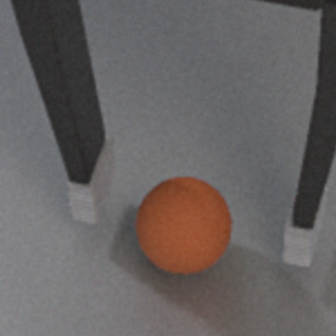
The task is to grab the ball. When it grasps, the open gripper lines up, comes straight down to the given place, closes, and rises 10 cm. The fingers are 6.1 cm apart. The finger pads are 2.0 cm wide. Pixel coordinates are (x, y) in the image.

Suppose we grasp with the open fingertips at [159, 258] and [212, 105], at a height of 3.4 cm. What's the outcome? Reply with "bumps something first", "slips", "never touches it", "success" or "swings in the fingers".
never touches it
